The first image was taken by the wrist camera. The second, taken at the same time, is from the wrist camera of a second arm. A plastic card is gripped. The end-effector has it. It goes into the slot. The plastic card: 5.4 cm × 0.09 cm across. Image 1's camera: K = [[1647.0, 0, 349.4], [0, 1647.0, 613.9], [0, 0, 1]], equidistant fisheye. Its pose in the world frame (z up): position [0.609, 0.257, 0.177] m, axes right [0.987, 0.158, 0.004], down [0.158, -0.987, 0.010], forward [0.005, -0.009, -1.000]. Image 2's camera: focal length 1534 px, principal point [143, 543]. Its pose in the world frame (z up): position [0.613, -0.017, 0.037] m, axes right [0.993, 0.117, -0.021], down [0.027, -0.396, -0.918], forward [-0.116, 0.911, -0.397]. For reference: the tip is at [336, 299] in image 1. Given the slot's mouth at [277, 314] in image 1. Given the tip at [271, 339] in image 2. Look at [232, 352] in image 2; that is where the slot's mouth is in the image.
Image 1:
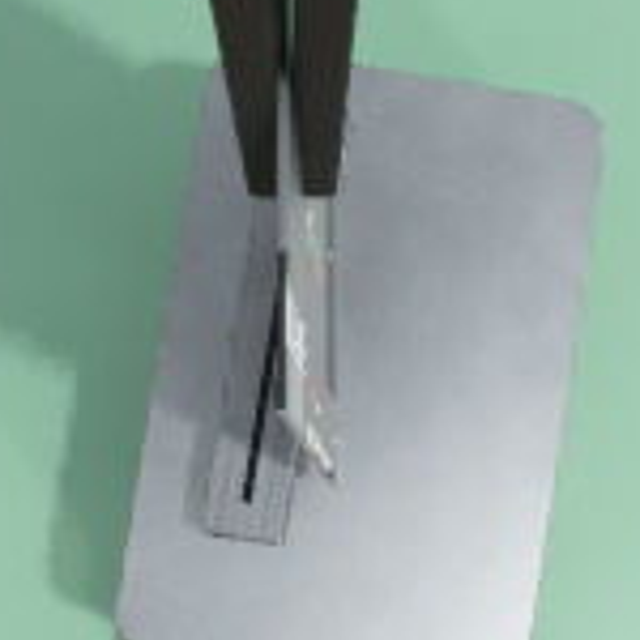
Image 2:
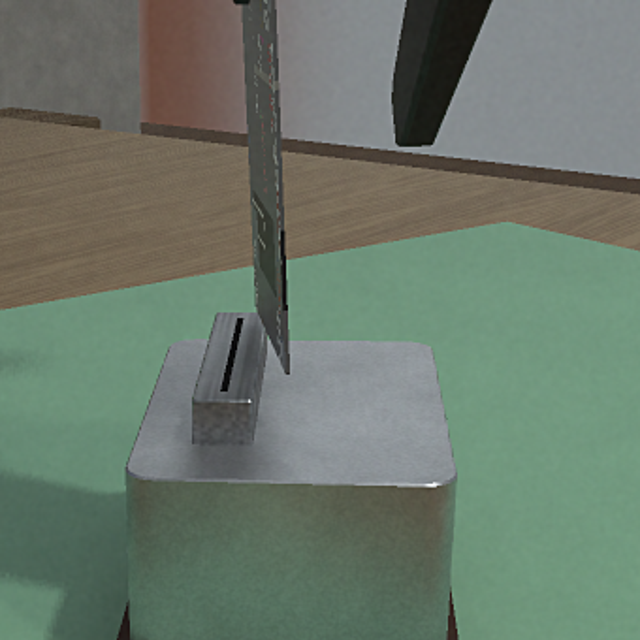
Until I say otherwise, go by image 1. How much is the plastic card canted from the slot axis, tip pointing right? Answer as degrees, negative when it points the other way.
+3
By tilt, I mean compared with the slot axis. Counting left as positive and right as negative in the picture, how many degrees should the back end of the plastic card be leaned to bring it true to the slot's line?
-3°
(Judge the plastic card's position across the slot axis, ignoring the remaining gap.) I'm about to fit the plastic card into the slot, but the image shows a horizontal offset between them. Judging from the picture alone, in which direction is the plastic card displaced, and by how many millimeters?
Right, 8.4 mm.
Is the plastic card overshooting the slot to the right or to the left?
right
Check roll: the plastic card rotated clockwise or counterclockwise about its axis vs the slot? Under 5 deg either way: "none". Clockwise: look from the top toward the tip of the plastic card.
Counterclockwise
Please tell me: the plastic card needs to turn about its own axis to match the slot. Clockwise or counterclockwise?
Clockwise
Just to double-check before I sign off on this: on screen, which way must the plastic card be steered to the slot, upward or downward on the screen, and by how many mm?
Downward, 1.8 mm
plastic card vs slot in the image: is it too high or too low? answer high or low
high
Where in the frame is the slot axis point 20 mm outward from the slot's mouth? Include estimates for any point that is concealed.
[271, 288]
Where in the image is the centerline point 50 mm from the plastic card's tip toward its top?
[311, 211]
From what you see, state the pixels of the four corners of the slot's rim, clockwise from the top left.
[302, 137], [312, 139], [252, 497], [242, 495]
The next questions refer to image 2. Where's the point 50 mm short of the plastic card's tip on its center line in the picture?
[261, 95]
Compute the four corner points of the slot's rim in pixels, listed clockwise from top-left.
[237, 319], [243, 319], [227, 390], [220, 390]
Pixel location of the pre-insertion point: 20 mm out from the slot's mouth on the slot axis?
[232, 258]
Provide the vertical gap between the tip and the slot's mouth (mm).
2.0 mm
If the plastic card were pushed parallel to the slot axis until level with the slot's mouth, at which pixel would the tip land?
[271, 348]
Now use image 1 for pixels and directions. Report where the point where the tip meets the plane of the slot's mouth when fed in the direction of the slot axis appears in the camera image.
[336, 301]
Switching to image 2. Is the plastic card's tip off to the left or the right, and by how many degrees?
The right, 3°
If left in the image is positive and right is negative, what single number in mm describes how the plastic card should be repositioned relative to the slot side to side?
+8.1 mm
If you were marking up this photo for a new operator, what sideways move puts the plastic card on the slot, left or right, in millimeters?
Left, 8.1 mm
